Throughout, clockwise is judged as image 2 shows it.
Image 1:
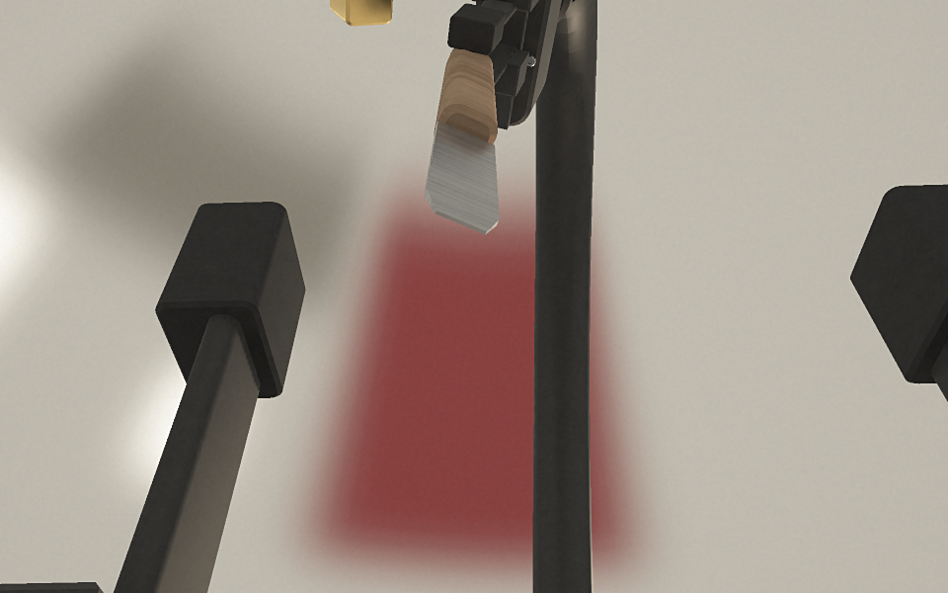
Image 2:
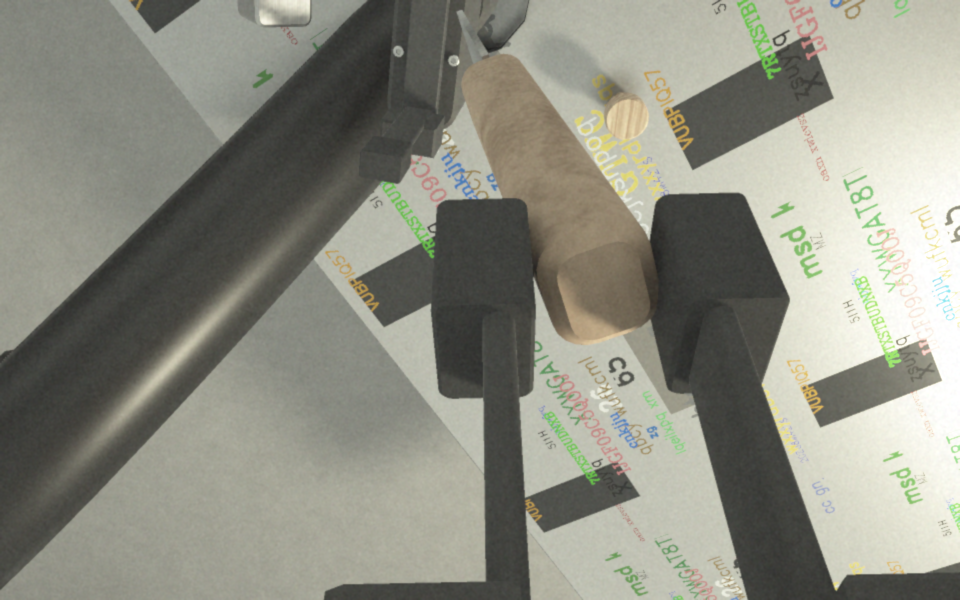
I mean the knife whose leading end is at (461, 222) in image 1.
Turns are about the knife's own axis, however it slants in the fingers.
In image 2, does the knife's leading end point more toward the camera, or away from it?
Away

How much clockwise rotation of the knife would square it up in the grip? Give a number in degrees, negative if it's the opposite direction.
+16.5

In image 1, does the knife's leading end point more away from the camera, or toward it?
Toward

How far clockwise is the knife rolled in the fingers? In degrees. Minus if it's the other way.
-16.5
